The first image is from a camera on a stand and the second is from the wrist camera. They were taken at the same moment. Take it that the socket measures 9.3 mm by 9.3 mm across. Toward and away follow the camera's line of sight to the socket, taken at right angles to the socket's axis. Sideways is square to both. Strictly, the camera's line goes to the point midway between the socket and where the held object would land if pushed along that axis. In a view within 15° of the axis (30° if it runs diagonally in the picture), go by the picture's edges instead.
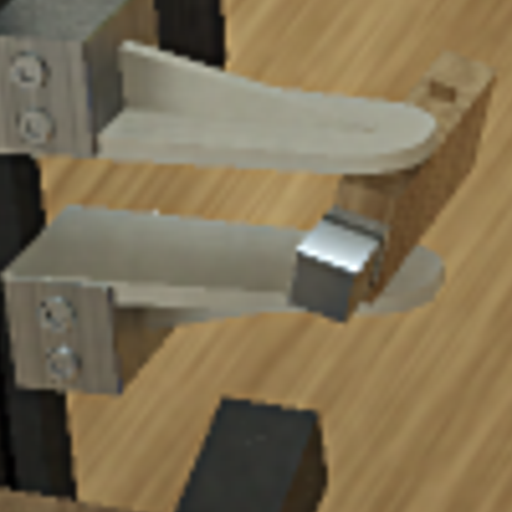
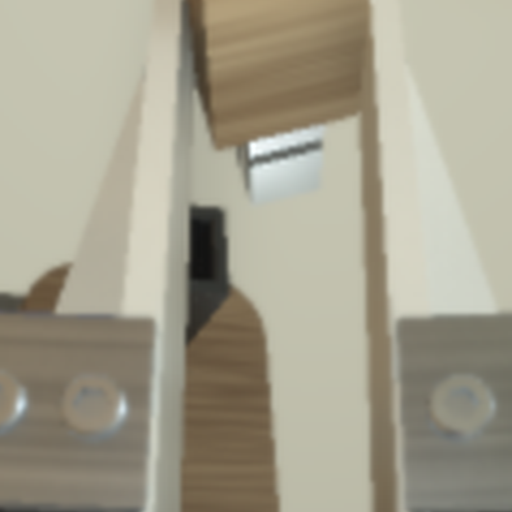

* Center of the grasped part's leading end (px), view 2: x=276, y=170
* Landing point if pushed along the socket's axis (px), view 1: x=270, y=412
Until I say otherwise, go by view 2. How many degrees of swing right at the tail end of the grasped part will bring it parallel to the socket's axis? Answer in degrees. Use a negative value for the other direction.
+17
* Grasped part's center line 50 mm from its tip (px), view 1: x=422, y=156
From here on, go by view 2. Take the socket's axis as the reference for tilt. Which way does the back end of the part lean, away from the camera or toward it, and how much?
Toward the camera, 11 degrees.
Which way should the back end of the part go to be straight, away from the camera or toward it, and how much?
Away from the camera, 11 degrees.
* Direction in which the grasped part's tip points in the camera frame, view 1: [-0.22, 0.57, -0.79]
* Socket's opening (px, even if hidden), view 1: x=275, y=439
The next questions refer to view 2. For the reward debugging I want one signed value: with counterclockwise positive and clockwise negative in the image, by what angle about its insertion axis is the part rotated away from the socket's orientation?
12°
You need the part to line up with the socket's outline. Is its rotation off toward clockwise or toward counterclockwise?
It's off toward counterclockwise.
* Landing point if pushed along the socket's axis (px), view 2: x=216, y=250
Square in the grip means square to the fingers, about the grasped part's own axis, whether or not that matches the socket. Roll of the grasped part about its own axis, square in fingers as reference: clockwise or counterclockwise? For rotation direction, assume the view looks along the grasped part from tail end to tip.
Counterclockwise
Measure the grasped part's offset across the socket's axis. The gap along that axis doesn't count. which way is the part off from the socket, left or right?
right
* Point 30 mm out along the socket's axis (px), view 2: x=251, y=143
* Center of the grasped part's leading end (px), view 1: x=321, y=287
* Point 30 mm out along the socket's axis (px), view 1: x=336, y=288
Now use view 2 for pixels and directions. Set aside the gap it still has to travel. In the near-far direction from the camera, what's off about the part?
It's too far from the camera.
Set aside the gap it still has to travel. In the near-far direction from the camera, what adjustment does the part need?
Move it nearer the camera.
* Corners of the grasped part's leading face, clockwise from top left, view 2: x=235, y=150, x=298, y=134, x=317, y=189, x=253, y=206
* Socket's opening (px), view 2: x=181, y=246
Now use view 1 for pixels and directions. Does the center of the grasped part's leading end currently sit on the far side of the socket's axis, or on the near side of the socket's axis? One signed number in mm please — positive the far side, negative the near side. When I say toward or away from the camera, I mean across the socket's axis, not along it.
-4.8
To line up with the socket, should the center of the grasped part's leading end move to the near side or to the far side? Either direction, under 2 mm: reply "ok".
Far side
